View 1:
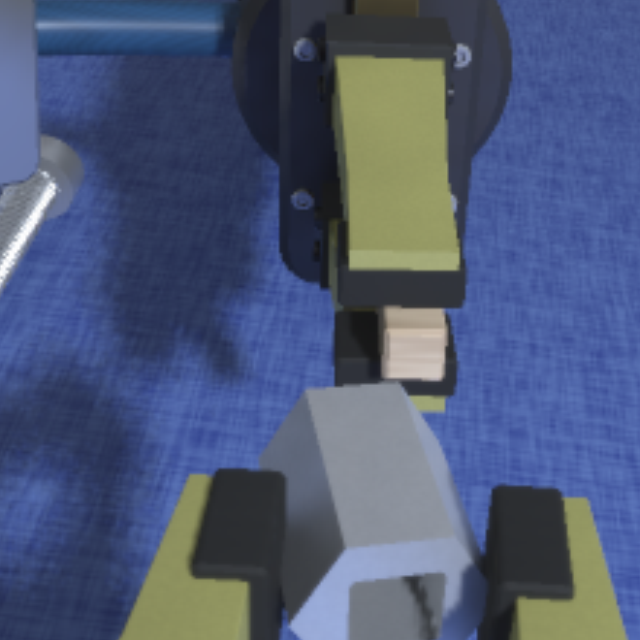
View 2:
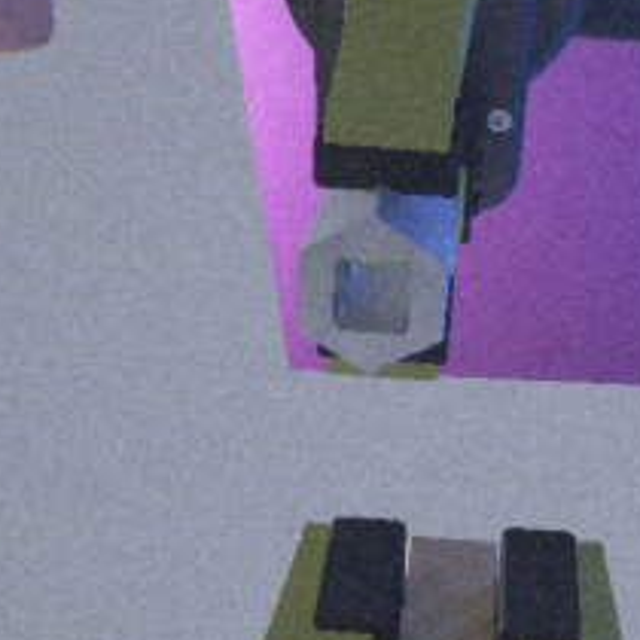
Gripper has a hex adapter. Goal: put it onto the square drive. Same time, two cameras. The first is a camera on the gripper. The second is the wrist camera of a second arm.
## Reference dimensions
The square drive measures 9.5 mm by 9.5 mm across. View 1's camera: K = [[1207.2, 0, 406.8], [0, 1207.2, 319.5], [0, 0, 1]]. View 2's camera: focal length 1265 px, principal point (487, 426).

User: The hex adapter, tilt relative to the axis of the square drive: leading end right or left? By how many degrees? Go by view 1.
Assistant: 9 deg left
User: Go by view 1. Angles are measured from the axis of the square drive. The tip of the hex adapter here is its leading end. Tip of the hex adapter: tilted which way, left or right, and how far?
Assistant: 9° to the left
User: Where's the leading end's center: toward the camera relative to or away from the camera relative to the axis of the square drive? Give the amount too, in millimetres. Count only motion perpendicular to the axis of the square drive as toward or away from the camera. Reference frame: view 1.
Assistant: 13.9 mm toward
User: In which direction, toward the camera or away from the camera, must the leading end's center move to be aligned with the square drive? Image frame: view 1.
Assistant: Away
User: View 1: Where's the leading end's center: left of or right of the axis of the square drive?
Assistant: Left
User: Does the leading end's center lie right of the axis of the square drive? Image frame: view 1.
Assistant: No
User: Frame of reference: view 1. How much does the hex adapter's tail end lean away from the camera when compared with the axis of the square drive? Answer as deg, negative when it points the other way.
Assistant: +1
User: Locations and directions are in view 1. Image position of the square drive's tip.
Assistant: (414, 357)
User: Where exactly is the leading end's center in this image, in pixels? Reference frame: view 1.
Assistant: (349, 448)
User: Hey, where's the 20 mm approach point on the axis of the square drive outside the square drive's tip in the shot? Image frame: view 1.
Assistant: (424, 438)
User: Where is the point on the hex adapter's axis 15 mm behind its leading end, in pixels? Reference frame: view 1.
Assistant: (373, 533)
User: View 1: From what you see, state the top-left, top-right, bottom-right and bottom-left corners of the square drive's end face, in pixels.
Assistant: (389, 335), (442, 336), (438, 379), (387, 378)
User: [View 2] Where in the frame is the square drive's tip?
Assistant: (451, 566)
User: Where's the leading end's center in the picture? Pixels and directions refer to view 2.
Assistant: (371, 296)
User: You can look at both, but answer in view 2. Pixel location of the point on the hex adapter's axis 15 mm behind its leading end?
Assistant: (381, 259)
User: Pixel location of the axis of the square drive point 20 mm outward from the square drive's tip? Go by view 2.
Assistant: (459, 457)
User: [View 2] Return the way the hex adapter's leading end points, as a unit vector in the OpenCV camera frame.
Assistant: [-0.01, 0.44, -0.90]
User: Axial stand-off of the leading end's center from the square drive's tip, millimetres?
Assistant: 38.3 mm
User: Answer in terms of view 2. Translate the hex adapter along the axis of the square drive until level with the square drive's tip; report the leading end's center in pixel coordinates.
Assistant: (335, 478)
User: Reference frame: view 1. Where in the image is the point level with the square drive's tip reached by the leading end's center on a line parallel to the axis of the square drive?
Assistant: (344, 284)
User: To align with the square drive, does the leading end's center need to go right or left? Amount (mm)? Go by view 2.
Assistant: 13.5 mm right
